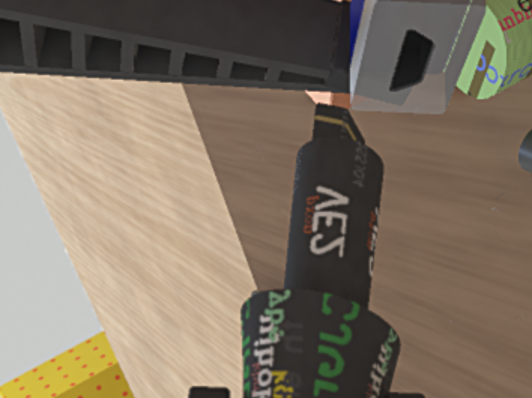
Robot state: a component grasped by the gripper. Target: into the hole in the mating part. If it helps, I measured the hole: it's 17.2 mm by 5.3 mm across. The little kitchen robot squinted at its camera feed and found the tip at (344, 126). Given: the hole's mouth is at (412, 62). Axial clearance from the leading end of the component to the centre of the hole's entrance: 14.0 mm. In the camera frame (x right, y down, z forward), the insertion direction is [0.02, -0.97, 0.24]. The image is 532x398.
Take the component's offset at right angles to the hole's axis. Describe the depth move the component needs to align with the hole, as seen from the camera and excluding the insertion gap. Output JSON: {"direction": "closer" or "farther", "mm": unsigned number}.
{"direction": "farther", "mm": 2.2}

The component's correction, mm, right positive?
12.6 mm

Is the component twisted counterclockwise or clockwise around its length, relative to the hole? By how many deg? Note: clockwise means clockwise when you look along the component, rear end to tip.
counterclockwise, 27°
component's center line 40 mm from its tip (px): (322, 333)
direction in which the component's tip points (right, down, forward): [0.11, -0.96, 0.24]
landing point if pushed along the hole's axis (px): (344, 59)
